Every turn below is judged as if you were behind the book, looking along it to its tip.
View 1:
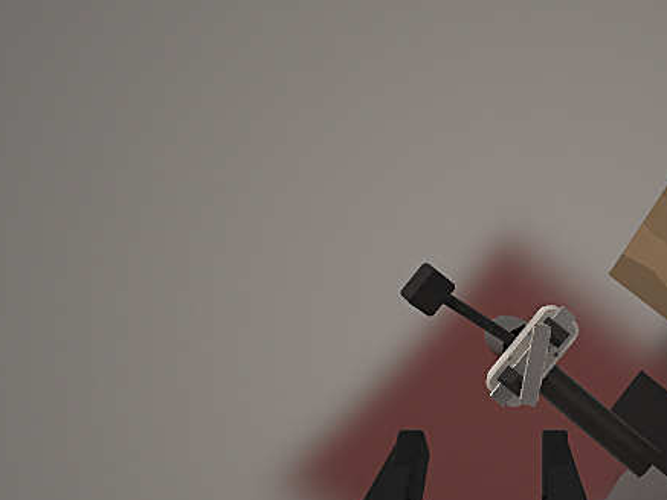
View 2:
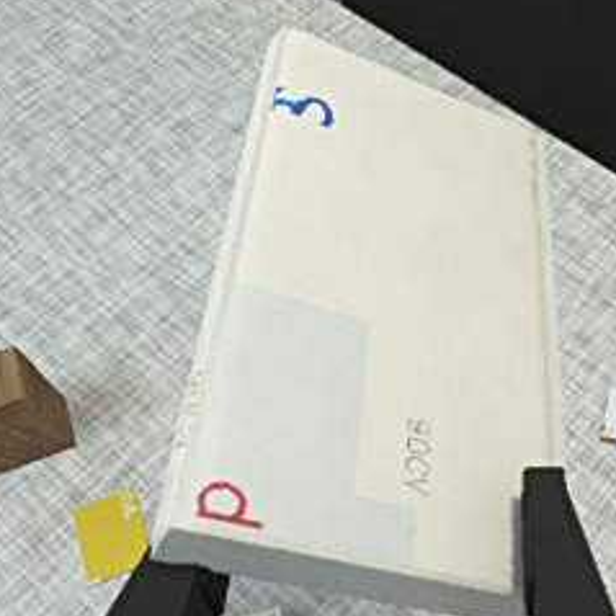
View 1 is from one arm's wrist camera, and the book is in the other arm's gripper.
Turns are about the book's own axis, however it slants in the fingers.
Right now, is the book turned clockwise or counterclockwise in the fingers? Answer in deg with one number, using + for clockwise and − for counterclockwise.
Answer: 28.3
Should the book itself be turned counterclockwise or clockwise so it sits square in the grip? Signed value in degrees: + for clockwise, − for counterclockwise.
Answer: -28.3
